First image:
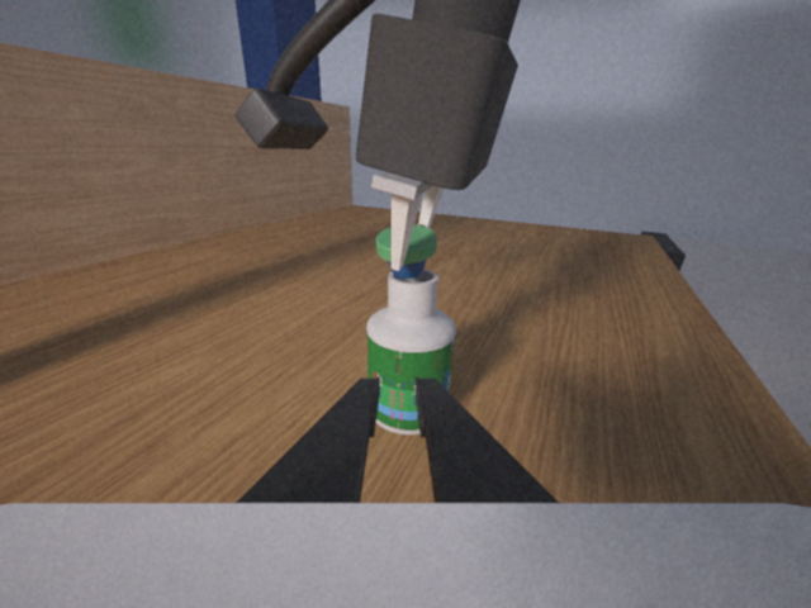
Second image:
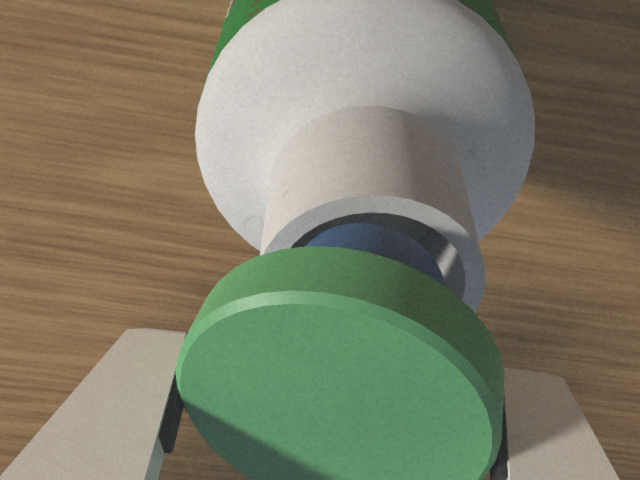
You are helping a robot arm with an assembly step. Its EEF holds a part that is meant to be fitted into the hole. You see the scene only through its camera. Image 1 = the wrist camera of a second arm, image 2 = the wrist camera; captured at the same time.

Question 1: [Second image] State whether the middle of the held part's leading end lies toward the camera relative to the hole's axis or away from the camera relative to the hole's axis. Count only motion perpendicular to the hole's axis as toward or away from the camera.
Toward
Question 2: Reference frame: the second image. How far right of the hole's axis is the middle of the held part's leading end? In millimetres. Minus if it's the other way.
0
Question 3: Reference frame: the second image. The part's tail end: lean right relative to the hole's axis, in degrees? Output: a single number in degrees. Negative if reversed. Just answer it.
-12
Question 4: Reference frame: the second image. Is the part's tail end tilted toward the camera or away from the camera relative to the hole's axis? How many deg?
Toward, 2°
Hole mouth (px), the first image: (413, 275)
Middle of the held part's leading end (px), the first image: (407, 270)
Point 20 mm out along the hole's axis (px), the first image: (414, 248)
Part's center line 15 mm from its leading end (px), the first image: (407, 251)
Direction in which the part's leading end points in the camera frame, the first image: [0.05, 0.80, 0.60]
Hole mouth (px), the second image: (370, 288)
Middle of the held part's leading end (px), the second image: (370, 283)
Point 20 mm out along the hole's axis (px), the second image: (375, 386)
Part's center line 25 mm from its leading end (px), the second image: (333, 412)
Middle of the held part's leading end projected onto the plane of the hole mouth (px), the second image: (369, 268)
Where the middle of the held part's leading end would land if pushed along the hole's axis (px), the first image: (407, 275)
